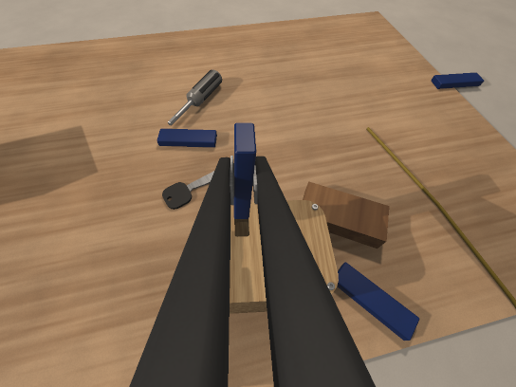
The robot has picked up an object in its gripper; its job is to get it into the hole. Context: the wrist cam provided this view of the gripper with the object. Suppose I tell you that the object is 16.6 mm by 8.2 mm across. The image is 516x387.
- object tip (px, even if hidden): (241, 206)
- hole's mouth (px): (241, 223)
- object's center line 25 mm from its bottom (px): (242, 180)
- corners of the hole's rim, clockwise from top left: (234, 210), (248, 209), (249, 236), (234, 237)
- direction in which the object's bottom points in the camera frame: [-0.06, 0.60, 0.80]
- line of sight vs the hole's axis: 23.2°
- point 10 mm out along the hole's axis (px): (241, 216)
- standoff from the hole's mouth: 19.5 mm
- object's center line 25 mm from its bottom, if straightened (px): (240, 182)
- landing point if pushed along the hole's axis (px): (241, 220)

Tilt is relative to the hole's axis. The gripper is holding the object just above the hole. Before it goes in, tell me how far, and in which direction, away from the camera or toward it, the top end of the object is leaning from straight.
2.6 degrees, away from the camera

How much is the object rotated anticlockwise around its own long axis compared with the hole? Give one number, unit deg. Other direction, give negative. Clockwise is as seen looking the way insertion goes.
0.0

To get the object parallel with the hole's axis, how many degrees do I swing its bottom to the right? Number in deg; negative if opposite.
2.6

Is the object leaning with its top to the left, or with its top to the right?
Top to the right

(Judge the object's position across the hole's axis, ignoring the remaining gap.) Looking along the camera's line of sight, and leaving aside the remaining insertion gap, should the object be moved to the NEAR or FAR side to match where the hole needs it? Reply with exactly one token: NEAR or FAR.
NEAR

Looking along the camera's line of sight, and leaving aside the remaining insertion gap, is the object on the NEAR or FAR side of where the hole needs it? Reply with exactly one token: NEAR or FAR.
FAR
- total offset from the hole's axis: 1.7 mm
